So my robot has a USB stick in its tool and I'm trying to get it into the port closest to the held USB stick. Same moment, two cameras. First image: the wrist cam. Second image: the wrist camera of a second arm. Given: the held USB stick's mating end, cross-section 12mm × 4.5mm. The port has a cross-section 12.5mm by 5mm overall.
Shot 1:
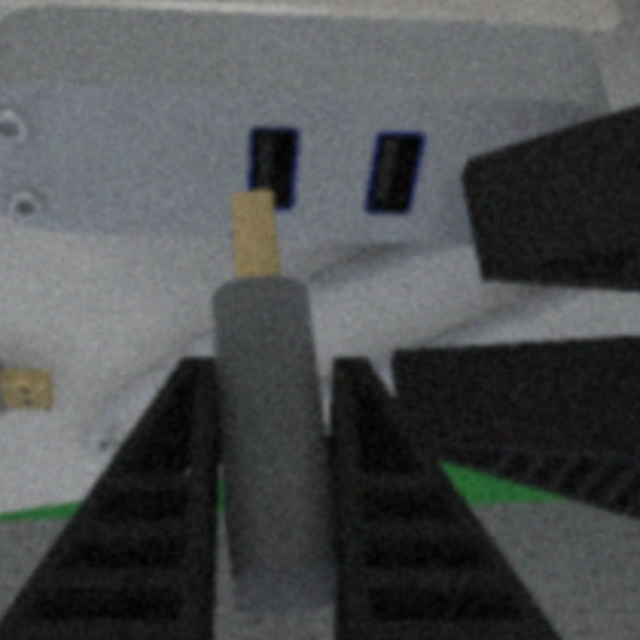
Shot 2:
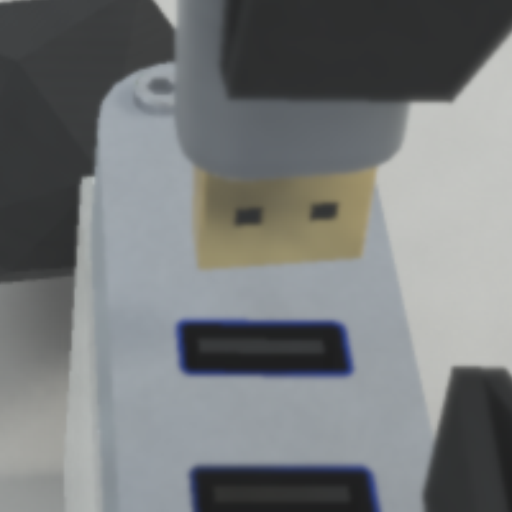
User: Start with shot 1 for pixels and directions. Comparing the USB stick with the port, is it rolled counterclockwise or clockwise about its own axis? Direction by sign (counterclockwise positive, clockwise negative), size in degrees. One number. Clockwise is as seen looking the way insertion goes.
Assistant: +3

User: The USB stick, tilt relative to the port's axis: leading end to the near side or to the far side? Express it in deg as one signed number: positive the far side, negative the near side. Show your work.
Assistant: If it were straight, the USB stick would be seen about 46° from end-on
It's seen about 51° from end-on
Its back end leans 51 - 46 = 5° to the far side, so its leading end points to the near side
Answer: -5

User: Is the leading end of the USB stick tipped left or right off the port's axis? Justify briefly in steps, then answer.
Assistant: Leading end at (251, 225)
30 mm back along its center line: (274, 472)
If it were straight, that would be at (246, 461)
The difference has a component of 27.8 px right
At about 10.67 px/mm, that's 27.8 / 10.67 = 2.6 mm
Its back end leans asin(2.6 / 30) = 5° that way, so its leading end points left
Answer: left

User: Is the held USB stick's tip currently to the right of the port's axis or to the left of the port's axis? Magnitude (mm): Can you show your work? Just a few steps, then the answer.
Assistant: Leading end at (251, 225), port at (272, 170)
Gap along the axis ≈ 8.9 mm
Pushed straight in, it lands at (252, 170)
Its miss has a component of 20.0 px left
Scale that way ≈ 8.62 px/mm
Offset = 20.0 / 8.62 = 2.3 mm
Answer: 2.3 mm left
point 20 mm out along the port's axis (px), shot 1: (272, 304)
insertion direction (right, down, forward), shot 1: [0.00, -0.79, 0.61]
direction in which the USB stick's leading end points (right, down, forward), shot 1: [-0.08, -0.84, 0.54]
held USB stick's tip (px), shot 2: (276, 242)
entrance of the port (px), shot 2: (264, 348)
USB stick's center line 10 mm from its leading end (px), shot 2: (286, 147)
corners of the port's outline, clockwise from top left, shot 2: (180, 323), (340, 324), (349, 373), (184, 371)
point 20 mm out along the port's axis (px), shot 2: (302, 147)
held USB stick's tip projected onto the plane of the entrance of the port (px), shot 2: (260, 325)

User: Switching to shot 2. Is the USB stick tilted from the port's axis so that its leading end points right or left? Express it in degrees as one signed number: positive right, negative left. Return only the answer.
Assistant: +3

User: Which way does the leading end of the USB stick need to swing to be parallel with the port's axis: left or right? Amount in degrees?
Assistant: 3 degrees left
